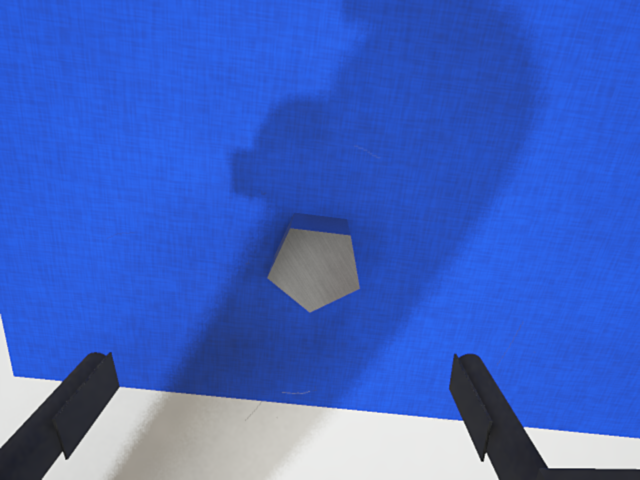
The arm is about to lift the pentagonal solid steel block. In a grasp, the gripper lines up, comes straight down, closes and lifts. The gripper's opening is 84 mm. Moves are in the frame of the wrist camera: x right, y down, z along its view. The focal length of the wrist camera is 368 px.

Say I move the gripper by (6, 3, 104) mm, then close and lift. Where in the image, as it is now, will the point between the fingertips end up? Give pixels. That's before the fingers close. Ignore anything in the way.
(313, 306)

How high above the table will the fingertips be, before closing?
18 mm

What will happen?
It slips out as the fingers close.

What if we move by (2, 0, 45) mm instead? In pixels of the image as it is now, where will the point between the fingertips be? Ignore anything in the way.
(299, 327)

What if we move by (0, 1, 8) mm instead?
(285, 364)
